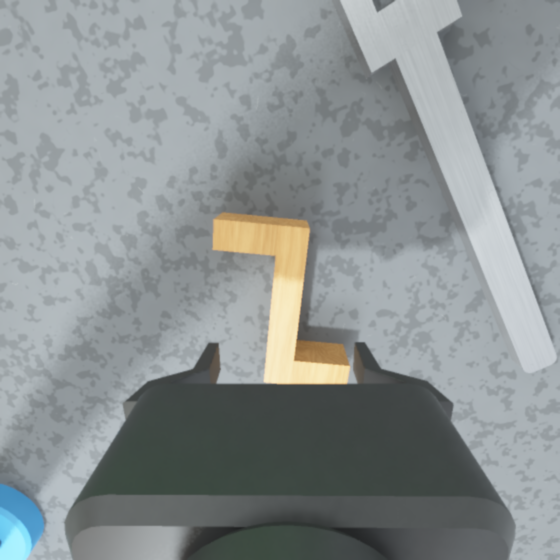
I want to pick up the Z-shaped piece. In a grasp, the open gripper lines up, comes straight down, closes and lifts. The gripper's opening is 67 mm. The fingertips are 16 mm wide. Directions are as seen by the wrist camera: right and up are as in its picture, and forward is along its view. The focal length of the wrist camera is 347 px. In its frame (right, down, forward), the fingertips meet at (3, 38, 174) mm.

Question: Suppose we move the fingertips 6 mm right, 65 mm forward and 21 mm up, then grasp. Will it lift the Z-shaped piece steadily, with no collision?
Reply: Yes
